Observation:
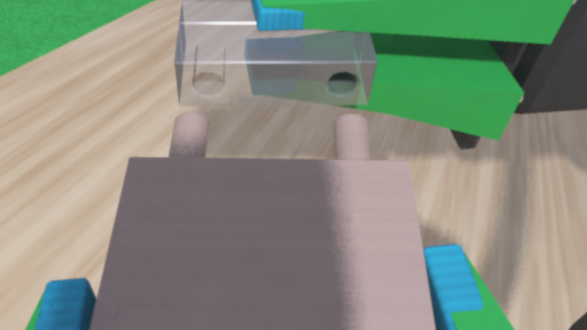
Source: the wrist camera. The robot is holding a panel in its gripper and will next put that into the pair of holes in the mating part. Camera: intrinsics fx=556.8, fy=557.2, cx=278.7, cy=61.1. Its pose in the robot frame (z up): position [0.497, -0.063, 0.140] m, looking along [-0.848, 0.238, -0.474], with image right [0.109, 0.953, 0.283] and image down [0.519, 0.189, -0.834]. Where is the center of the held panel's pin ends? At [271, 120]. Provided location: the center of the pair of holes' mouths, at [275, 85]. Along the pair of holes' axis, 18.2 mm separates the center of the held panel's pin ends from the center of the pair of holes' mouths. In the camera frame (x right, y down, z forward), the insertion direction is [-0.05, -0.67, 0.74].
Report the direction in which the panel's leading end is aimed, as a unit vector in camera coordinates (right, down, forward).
[0.02, -0.75, 0.67]
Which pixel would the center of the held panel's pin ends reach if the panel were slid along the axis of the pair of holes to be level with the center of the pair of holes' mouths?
[267, 58]
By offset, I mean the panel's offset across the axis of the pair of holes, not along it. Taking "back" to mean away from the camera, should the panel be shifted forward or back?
back
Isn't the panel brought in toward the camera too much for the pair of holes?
Yes
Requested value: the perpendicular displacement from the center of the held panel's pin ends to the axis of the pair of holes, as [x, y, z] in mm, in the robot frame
[-1.4, 4.1, -7.3]
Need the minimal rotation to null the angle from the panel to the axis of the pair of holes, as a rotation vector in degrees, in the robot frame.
[0, -7, 2]
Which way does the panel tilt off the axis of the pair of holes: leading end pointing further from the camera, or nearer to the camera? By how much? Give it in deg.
Nearer, 6°
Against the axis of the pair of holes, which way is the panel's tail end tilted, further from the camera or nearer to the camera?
Further
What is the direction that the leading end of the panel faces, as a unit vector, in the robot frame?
[-0.95, 0.04, 0.31]
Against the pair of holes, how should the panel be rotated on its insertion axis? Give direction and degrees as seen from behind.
Clockwise 3°
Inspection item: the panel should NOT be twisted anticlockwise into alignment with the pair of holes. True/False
True
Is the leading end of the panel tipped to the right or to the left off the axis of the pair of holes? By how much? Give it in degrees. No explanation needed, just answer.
Right, 4°
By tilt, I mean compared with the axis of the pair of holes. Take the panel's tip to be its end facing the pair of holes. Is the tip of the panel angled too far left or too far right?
Too far right
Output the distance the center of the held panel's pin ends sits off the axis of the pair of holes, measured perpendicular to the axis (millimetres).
8 mm
